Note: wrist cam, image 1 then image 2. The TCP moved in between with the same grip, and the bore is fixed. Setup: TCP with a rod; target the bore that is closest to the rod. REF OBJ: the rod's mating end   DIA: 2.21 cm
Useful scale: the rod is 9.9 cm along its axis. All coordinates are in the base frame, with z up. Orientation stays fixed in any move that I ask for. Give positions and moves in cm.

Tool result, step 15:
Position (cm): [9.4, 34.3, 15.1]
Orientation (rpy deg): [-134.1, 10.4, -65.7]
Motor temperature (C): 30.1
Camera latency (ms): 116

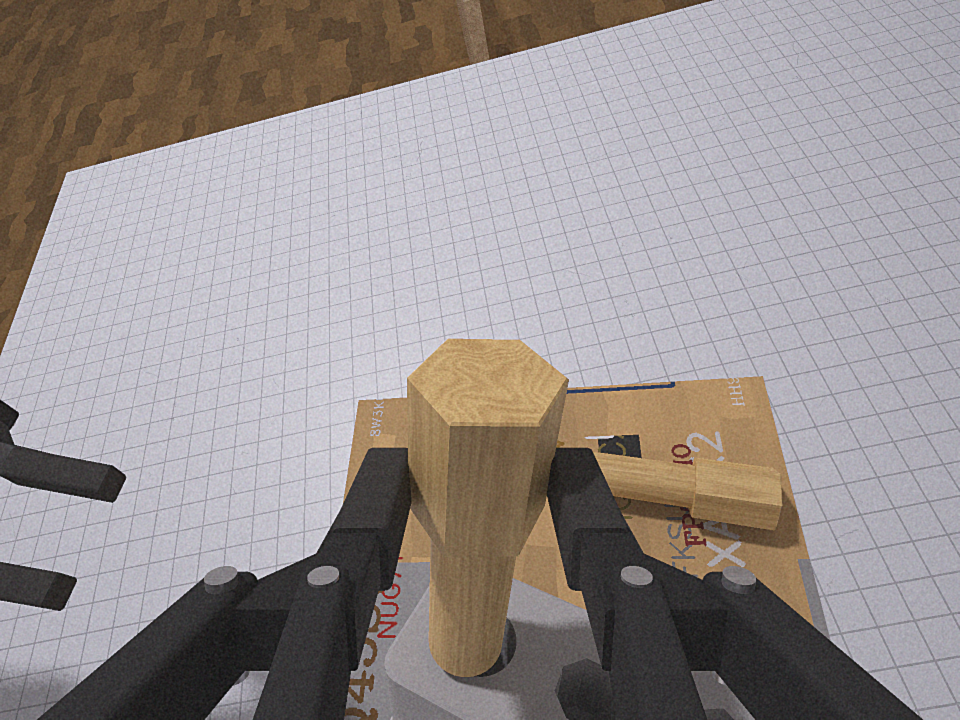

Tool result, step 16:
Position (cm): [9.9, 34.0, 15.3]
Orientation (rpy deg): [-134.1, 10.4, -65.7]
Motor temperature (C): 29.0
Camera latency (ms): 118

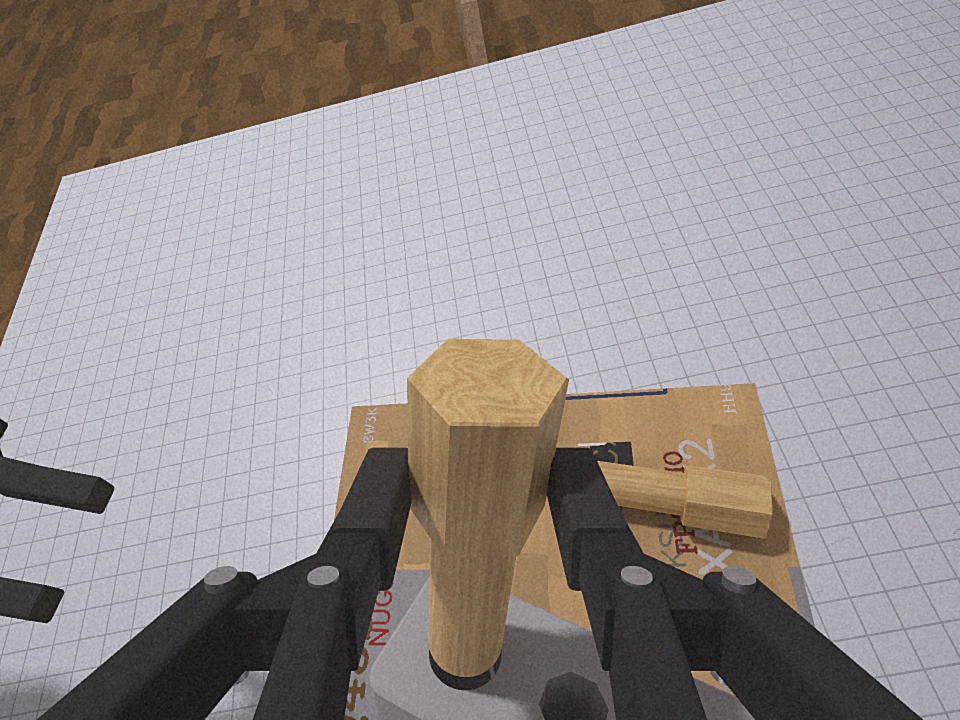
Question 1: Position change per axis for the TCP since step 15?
[0.5, -0.3, 0.2]
